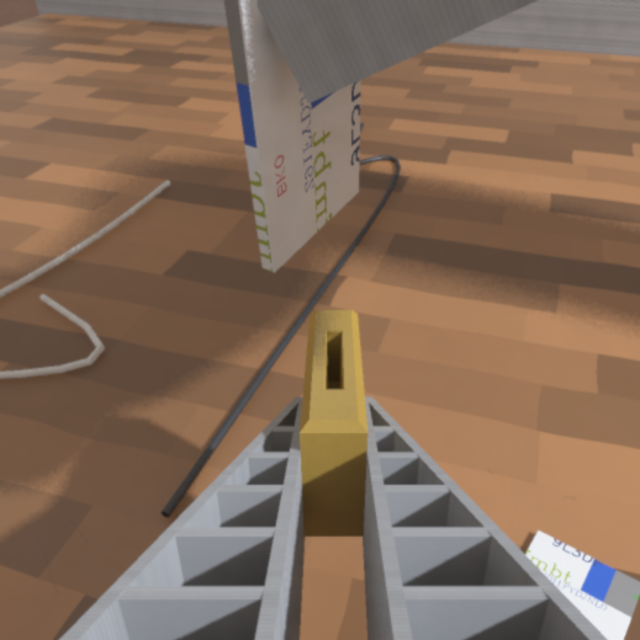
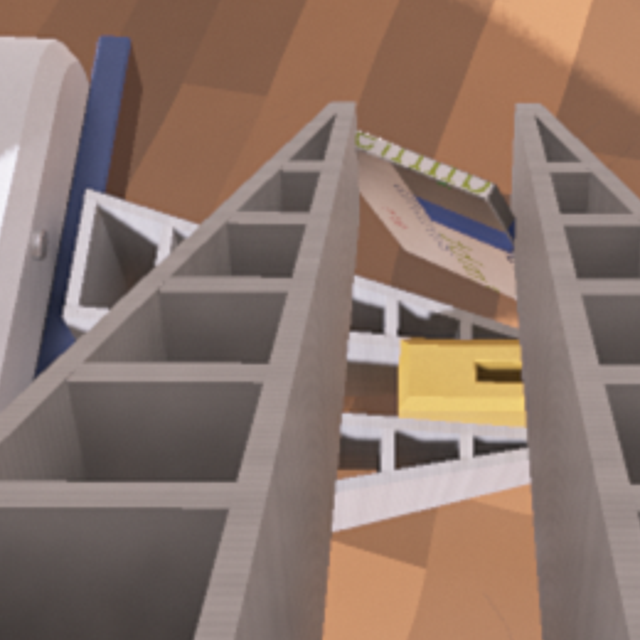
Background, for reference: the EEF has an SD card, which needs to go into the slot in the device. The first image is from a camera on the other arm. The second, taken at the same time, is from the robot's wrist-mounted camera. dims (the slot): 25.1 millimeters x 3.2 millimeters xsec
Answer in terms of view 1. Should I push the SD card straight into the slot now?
No. Tilt the SD card's back end 18.4 deg farther from the camera, pivoting on its leading end. Roll it 31.4 deg counterclockwise, as seen from its back end. Shift the SD card 3 mm right and 13 mm farther from the camera. Then slide it straight in.
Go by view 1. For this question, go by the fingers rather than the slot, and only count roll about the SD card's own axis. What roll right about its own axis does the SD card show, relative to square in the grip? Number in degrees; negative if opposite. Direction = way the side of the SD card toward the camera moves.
-31.6
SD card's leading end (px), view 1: [313, 228]
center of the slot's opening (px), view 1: [334, 357]
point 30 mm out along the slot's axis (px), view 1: [334, 198]
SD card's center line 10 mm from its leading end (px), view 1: [310, 164]
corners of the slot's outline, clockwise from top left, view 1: [326, 330], [341, 330], [342, 388], [325, 388]
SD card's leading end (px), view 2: [481, 275]
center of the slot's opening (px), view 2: [558, 372]
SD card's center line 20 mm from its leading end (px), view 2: [434, 206]
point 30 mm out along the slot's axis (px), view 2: [581, 293]
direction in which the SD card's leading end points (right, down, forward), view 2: [0.31, 0.49, 0.81]
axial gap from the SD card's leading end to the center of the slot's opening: 29 mm
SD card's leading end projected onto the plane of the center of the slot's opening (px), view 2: [474, 352]
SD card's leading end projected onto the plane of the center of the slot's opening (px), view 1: [317, 389]
